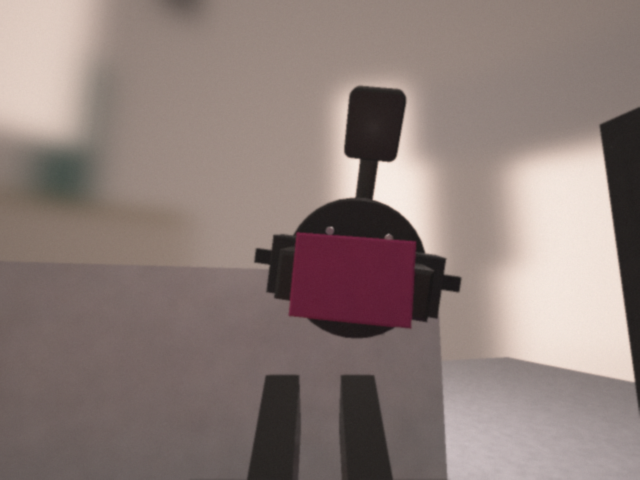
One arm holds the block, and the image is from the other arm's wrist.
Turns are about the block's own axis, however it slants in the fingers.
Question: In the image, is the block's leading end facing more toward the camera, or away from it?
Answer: Toward
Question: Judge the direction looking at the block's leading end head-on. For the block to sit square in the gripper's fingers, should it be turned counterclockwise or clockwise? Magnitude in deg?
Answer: Clockwise, 3.2°
